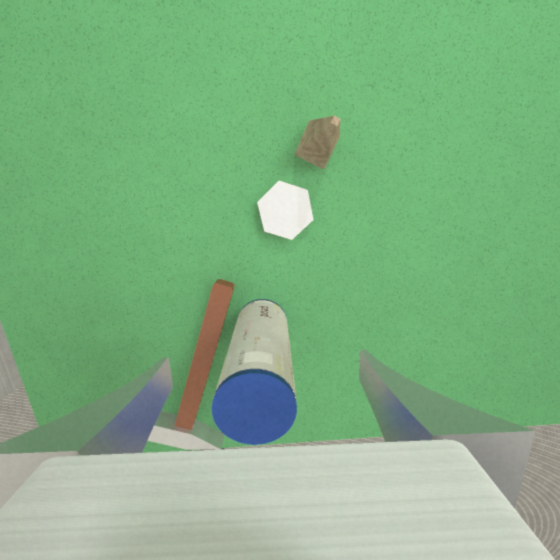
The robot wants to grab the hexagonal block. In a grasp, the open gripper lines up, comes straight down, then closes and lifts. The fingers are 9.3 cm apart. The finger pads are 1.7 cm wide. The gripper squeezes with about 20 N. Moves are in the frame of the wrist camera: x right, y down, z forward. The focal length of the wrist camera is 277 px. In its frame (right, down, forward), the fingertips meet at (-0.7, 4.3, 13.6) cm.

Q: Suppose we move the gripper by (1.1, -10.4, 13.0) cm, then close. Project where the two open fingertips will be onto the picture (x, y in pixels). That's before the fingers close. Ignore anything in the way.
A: (235, 218) and (332, 215)

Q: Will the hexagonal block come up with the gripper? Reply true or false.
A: true

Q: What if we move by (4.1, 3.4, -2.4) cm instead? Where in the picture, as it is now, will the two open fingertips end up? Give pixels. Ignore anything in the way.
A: (248, 475) and (475, 465)

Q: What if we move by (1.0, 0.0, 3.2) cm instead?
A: (208, 354) and (361, 348)

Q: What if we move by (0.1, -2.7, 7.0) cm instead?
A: (209, 304) and (333, 300)

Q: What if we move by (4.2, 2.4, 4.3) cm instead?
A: (262, 386) and (405, 381)
